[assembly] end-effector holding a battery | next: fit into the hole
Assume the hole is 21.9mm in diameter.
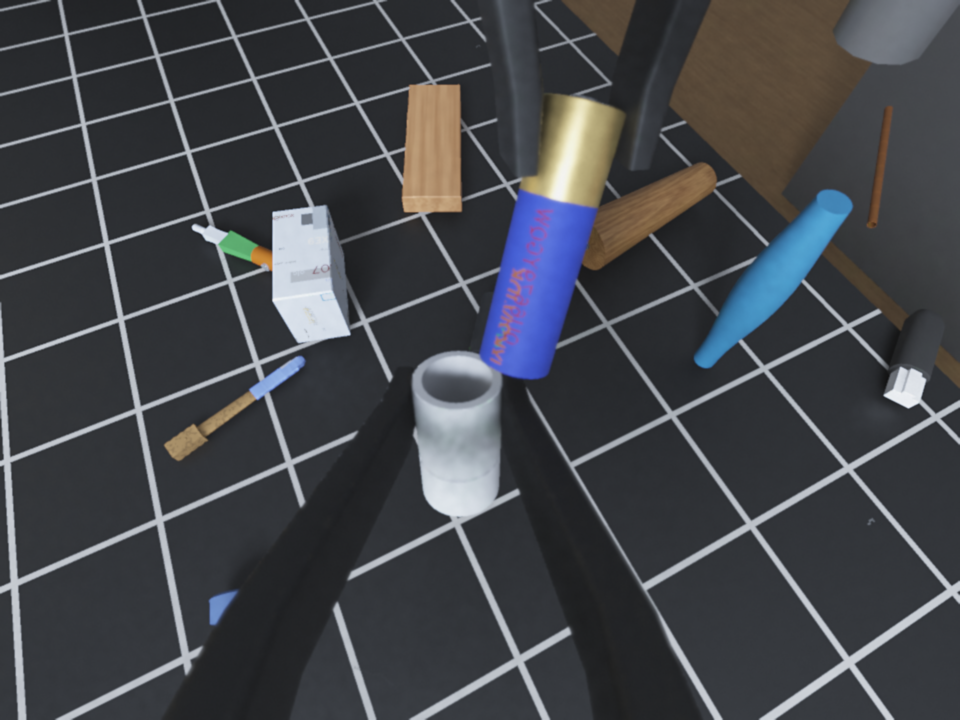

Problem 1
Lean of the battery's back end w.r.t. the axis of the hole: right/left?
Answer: right

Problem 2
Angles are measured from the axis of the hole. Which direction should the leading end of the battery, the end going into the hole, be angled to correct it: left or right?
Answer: right

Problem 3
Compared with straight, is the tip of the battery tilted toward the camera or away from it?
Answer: The tip is tilted 16.7° toward the camera.

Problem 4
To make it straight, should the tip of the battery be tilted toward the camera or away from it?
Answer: The tip should be tilted 16.7° away from the camera.

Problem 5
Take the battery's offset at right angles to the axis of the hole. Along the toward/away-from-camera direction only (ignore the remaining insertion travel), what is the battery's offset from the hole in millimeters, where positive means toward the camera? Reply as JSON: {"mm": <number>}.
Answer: {"mm": 2.0}

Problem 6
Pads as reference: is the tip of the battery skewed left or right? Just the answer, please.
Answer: left

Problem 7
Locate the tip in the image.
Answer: [513, 363]

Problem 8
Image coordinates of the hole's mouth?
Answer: [457, 378]

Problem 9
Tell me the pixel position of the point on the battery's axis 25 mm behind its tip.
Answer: [535, 281]

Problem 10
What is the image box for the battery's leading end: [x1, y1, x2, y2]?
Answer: [479, 348, 548, 379]

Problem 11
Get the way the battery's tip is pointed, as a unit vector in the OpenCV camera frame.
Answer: [-0.22, 0.90, 0.37]

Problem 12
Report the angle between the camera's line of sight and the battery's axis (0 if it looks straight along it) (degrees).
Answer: 68.7

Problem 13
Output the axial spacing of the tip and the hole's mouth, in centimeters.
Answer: 0.78

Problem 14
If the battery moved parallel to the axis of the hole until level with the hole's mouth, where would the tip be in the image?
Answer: [512, 383]

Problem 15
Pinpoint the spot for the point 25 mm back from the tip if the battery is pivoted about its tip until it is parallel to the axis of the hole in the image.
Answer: [517, 289]

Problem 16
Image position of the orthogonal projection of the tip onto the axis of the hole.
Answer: [456, 358]
